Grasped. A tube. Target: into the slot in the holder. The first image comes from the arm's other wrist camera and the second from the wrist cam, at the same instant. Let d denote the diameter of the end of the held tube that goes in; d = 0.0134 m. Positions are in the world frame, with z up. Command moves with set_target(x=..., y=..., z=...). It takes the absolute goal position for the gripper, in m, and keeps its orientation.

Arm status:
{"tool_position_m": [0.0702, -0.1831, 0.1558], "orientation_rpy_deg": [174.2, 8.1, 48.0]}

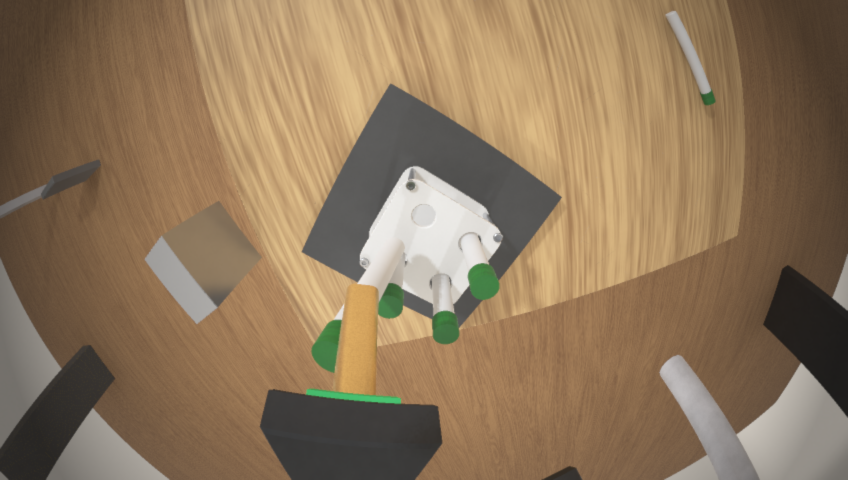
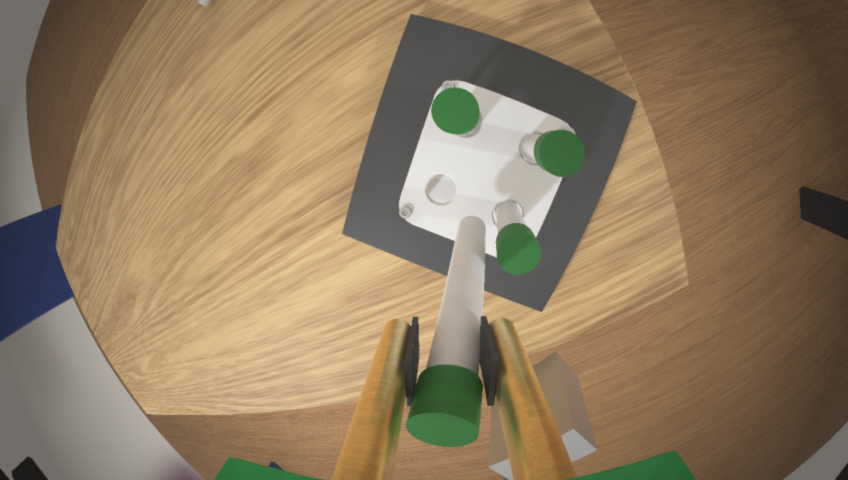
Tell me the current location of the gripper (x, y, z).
[0.0702, -0.1831, 0.1558]

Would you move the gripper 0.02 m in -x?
set_target(x=0.0502, y=-0.1831, z=0.1558)
